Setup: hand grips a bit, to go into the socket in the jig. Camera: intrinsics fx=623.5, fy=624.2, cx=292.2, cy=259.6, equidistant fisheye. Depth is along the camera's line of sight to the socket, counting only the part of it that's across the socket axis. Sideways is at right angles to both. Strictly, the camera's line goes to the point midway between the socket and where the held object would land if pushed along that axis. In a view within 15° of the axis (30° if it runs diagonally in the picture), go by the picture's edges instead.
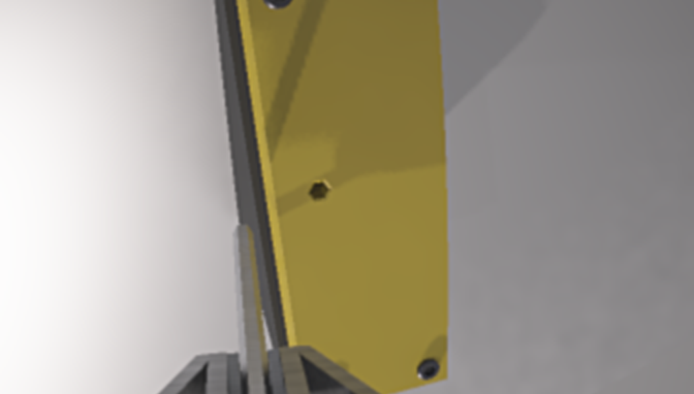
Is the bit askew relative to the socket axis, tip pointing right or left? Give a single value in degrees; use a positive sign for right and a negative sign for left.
6
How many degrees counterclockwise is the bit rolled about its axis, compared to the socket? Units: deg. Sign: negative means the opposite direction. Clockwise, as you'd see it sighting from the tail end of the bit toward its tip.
-5
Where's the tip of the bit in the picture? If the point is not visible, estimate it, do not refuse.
[242, 232]
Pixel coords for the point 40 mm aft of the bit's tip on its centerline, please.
[253, 353]
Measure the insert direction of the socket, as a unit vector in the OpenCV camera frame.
[-0.22, -0.43, 0.88]
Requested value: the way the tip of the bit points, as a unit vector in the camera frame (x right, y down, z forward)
[-0.11, -0.44, 0.89]
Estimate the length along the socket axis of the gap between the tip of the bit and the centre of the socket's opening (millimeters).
3 mm
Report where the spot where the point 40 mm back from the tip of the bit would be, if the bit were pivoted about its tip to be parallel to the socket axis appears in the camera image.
[286, 347]
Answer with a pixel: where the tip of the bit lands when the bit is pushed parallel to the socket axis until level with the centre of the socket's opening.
[240, 226]
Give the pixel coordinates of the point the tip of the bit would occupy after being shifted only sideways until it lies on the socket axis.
[323, 196]
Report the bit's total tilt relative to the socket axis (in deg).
7 deg
